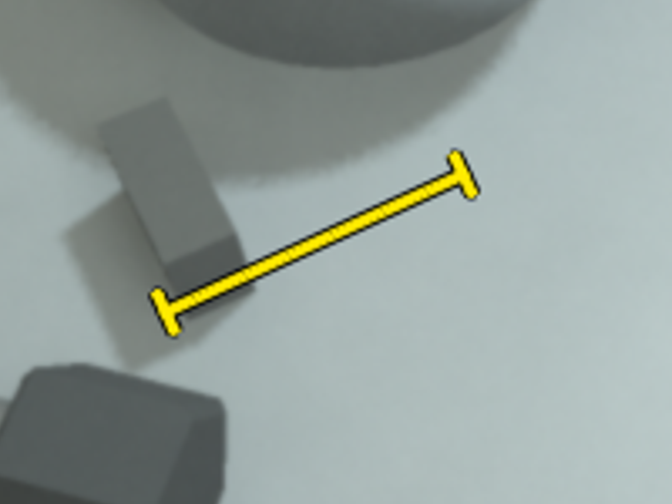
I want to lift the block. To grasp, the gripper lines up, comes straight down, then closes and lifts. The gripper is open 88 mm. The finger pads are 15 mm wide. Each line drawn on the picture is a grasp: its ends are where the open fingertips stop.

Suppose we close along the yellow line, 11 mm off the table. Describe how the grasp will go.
It slips out as the fingers close.
